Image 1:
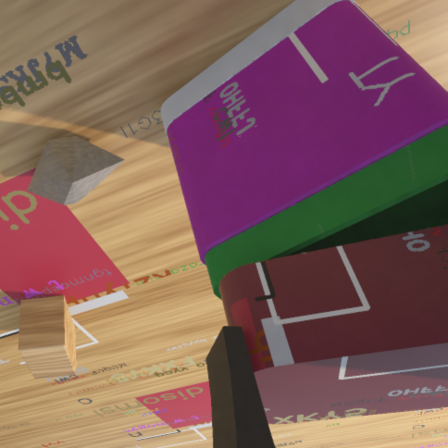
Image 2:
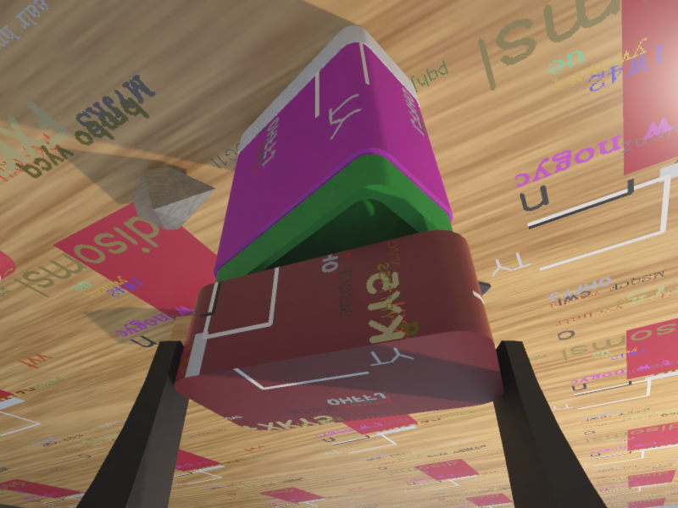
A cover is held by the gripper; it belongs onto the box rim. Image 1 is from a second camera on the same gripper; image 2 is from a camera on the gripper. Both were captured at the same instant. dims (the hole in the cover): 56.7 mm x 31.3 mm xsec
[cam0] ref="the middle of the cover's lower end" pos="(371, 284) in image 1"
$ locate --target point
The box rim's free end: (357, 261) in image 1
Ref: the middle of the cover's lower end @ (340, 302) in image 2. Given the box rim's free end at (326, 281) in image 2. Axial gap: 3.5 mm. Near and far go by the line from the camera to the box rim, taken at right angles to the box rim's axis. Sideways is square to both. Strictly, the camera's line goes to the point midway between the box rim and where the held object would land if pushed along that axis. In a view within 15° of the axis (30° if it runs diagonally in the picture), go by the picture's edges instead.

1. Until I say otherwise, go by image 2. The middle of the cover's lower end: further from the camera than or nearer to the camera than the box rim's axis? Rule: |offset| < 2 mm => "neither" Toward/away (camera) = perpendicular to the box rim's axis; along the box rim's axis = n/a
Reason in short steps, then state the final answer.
Image 2: leading end at (340, 302), box rim at (326, 281)
Image 1: leading end at (371, 284), box rim at (357, 261)
Let g be the gap along the axis, d the offset away from image 2's camera, and s the offset to the right in image 2
s ≈ 3.0 mm
In image 2 it looks 4.8 mm out along the axis: 0.8 g + 0.6 d - 0.01 s = 4.8
In image 1 it looks 0.2 mm across the axis (right is positive): -0.62 d + 0.79 s = 0.2
Solving: g = 3.4 mm, d = 3.5 mm
Final answer: Further
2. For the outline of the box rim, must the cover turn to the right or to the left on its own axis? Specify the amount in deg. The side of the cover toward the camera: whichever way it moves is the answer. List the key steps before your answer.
Across its leading end, its midline runs from (228, 325) to (475, 274)
Matched to the box rim, that would run from (260, 344) to (454, 242)
So it's rolled about 23° to the right
Final answer: Left, 23 degrees
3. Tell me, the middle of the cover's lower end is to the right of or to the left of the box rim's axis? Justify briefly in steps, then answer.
Leading end at (340, 302), box rim at (326, 281)
Gap along the axis ≈ 3.5 mm
Pushed straight on, it lands at (340, 290)
Its miss has a component of 13.0 px to the right
Scale that way ≈ 4.34 px/mm
Offset = 13.0 / 4.34 = 3.0 mm
Final answer: Right
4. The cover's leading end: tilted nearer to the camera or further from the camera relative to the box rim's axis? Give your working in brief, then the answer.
If it were straight, the cover would be seen about 56° from end-on
It's seen about 57° from end-on
Its tail end leans 57 - 56 = 1° further from the camera, so its leading end points nearer to the camera
Final answer: Nearer
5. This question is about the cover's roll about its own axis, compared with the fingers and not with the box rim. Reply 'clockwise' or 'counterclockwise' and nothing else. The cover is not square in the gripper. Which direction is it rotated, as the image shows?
counterclockwise
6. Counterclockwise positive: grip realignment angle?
-21°
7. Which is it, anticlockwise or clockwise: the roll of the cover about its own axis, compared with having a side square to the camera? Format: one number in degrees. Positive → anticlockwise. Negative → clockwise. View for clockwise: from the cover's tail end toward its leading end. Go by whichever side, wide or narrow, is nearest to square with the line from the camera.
21
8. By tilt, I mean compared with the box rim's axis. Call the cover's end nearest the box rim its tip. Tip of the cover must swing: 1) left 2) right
1
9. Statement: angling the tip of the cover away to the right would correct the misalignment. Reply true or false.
false
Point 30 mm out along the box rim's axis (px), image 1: (438, 407)
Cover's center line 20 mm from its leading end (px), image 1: (417, 378)
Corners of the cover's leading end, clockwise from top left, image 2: (184, 289), (463, 220), (483, 314), (262, 354)
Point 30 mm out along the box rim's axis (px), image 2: (329, 414)
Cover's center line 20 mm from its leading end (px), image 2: (341, 388)
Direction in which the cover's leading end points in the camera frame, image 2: [0.00, -0.77, 0.63]
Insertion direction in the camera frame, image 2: [-0.03, -0.75, 0.66]
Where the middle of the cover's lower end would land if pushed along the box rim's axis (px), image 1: (364, 270)
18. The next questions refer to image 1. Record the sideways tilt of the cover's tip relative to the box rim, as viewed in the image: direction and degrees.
Right, 3°
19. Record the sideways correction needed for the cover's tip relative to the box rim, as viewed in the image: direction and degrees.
Left, 3°
